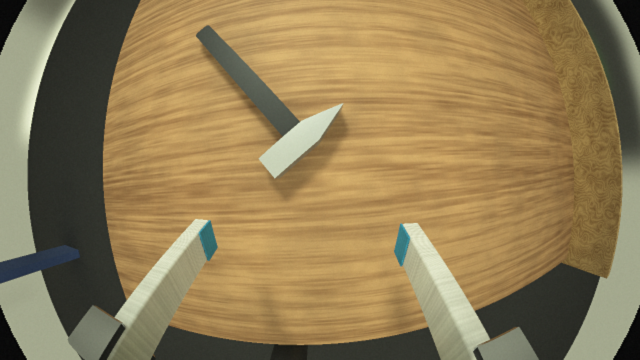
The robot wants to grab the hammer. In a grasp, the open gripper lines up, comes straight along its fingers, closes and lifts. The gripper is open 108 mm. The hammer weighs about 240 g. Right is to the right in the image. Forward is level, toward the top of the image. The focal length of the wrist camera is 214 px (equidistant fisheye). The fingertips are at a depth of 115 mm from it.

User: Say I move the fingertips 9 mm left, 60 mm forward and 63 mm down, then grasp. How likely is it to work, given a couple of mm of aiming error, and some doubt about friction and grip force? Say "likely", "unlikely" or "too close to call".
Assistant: likely
